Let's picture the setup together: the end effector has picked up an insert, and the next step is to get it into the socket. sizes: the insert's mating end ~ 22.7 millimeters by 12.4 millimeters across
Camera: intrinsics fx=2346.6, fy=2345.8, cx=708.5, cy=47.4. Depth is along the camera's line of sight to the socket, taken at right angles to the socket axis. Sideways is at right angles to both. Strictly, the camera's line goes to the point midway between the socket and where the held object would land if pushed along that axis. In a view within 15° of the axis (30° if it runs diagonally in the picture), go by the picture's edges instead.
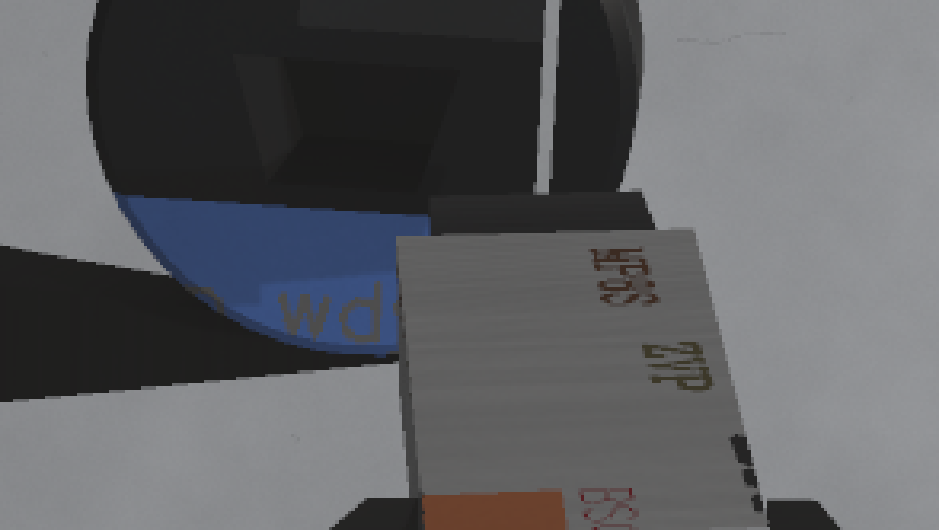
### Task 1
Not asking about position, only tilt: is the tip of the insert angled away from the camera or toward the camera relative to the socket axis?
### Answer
away
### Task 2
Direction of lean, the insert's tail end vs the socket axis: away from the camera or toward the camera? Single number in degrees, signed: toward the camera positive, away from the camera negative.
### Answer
4.3
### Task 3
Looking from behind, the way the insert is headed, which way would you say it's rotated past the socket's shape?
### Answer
Counterclockwise.
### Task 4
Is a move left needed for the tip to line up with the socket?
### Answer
yes
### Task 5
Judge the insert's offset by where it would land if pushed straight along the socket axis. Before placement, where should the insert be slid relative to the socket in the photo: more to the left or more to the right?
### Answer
It should be slid more to the left.
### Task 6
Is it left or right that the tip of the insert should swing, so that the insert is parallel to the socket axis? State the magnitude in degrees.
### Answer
right, 5.7°
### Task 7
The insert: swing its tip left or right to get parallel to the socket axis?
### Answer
right
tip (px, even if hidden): (536, 247)
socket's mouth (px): (344, 125)
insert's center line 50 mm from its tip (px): (561, 394)
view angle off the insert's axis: 15.1°
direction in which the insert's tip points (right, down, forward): [-0.12, -0.17, 0.98]
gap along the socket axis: 20 mm
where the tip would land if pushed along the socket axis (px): (550, 197)
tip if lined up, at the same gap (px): (314, 169)
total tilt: 7.2°
